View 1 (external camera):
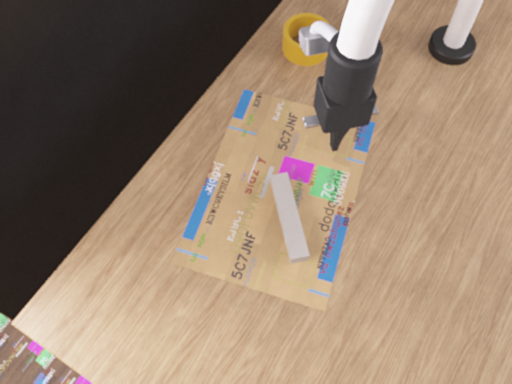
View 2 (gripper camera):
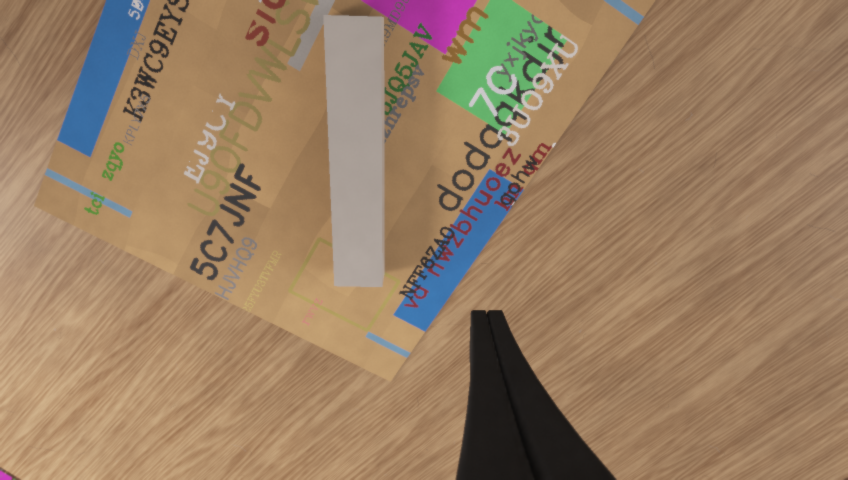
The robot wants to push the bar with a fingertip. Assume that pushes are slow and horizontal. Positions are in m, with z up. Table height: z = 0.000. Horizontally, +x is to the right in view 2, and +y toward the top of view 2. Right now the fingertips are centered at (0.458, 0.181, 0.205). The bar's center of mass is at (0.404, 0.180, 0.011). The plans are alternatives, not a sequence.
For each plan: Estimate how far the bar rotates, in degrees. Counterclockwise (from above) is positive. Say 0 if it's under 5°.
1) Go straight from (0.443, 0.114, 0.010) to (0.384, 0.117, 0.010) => -22
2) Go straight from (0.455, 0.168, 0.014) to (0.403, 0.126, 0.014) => -12
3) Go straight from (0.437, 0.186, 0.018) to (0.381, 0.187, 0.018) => 18
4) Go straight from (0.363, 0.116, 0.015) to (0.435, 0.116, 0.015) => 29
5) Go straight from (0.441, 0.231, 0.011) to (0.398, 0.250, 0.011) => 16
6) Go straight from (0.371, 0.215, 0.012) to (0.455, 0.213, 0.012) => -44
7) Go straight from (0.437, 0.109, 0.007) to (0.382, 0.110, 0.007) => -22
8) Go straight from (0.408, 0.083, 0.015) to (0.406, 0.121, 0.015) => 0
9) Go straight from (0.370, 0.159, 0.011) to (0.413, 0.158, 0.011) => 20
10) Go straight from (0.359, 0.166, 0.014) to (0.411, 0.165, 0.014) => 18
